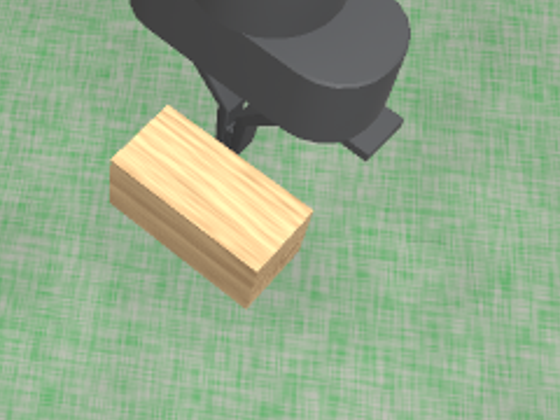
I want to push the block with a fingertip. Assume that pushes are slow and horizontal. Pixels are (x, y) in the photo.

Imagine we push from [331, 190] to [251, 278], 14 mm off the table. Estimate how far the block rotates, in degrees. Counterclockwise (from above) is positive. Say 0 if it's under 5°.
-39
